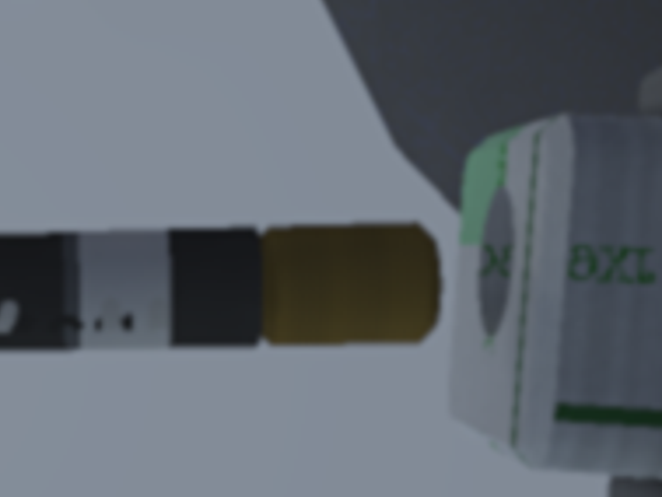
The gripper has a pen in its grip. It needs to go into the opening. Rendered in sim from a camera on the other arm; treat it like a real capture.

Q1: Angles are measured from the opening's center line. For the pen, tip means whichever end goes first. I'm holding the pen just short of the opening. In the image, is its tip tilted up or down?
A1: Up
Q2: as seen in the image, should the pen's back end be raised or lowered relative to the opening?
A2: it should be raised.
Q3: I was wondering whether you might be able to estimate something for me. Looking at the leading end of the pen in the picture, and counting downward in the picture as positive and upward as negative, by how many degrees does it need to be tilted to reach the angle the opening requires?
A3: +5°
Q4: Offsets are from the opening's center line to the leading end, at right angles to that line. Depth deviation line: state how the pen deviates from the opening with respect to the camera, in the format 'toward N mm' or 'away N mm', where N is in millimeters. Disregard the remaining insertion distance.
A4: toward 8.9 mm
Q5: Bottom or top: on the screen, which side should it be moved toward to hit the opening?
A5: top
